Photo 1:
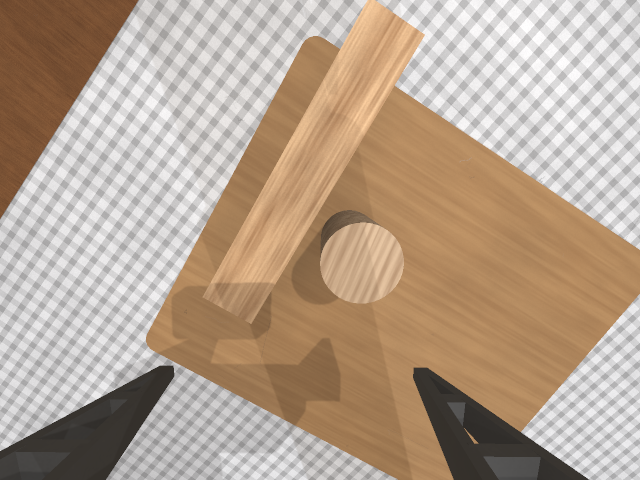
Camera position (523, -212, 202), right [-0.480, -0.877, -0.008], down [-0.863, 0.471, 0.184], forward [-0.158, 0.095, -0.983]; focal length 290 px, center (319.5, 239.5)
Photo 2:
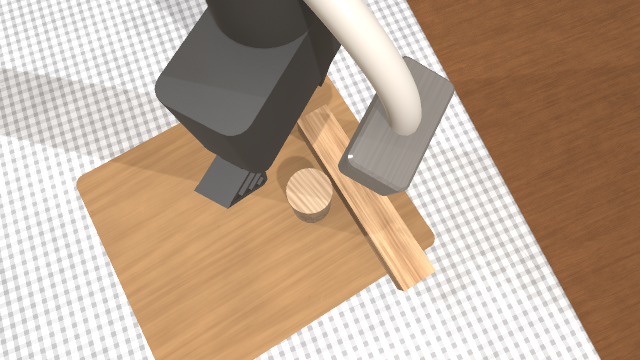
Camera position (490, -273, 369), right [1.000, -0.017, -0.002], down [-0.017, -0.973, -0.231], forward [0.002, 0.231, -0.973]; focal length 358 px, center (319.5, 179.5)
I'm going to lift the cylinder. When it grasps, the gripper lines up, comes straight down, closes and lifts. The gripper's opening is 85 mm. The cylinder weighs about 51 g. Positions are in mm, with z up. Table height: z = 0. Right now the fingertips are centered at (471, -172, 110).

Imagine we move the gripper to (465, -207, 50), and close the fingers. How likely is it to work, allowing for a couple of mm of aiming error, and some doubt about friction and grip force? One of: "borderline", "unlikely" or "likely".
borderline

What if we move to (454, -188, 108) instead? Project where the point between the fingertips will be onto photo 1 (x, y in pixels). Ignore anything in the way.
(356, 386)

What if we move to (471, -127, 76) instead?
(220, 366)

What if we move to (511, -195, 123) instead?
(289, 252)
